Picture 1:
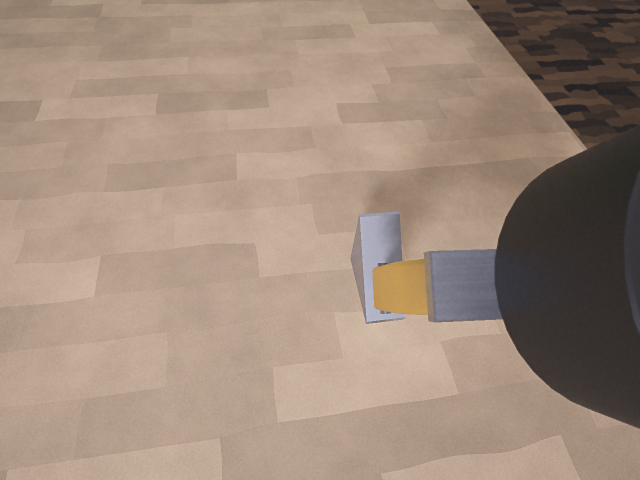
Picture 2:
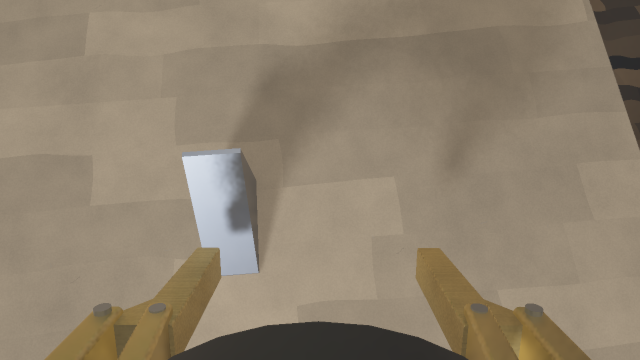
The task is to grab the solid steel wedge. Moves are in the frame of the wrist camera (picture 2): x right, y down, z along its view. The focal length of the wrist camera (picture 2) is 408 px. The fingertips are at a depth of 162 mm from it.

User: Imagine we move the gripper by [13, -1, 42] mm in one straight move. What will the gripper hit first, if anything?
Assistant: The solid steel wedge

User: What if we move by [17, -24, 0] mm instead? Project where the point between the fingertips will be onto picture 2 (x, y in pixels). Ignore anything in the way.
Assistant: [362, 203]

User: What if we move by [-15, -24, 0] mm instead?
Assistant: [281, 203]

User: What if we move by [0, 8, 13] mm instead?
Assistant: [318, 276]
